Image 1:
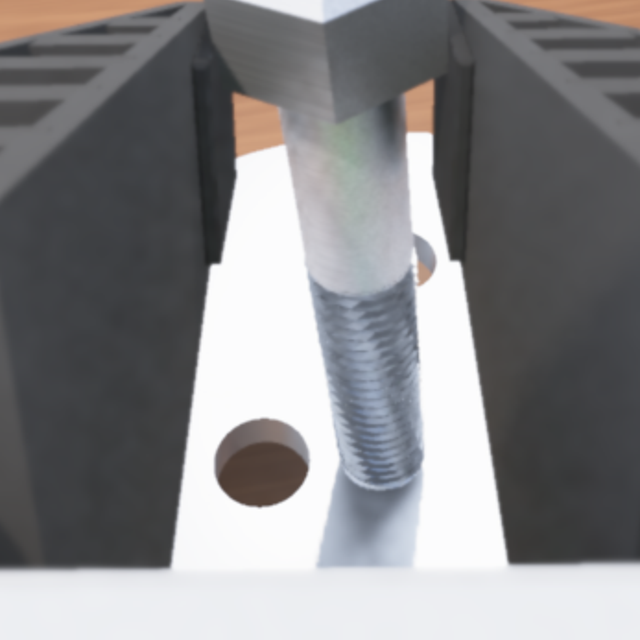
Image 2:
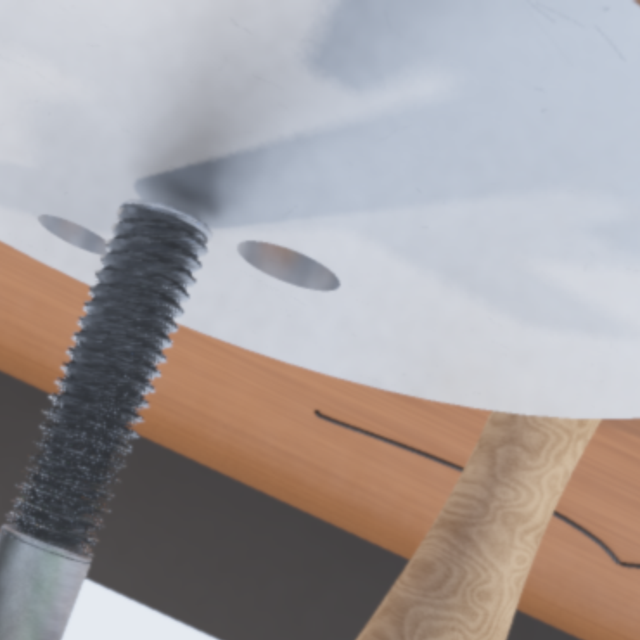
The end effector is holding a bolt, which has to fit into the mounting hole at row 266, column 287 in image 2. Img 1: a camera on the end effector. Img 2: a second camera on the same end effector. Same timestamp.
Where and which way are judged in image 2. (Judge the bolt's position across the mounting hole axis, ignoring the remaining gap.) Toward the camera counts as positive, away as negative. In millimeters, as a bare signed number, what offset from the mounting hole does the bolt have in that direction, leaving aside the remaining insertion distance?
4
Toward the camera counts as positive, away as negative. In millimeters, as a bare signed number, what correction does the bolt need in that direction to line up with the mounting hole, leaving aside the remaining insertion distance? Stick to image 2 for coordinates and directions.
-4
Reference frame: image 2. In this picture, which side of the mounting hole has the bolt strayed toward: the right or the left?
It has strayed toward the left.
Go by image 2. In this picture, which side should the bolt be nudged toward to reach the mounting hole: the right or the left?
It should be nudged toward the right.
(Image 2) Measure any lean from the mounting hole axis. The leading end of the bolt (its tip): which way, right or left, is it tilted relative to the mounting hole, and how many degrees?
Left, 5°
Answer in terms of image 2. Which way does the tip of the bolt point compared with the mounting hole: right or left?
Left
